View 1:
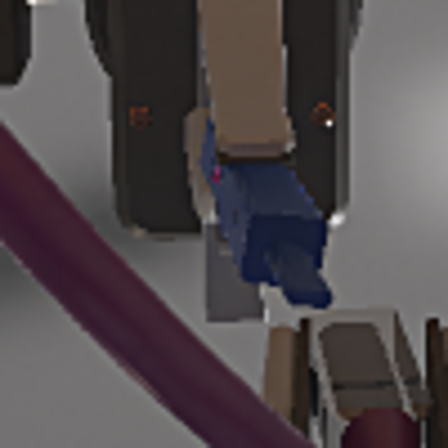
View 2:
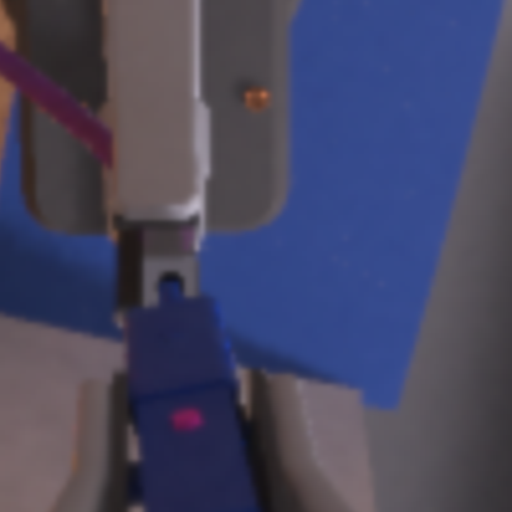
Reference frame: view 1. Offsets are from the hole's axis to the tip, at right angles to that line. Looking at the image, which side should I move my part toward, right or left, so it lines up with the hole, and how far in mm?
Right, 3.1 mm
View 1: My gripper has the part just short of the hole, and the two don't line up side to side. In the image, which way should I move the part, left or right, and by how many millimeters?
Right, 3.1 mm
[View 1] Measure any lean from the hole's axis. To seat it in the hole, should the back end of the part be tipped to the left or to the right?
right
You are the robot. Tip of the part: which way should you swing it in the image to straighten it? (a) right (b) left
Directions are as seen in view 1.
b
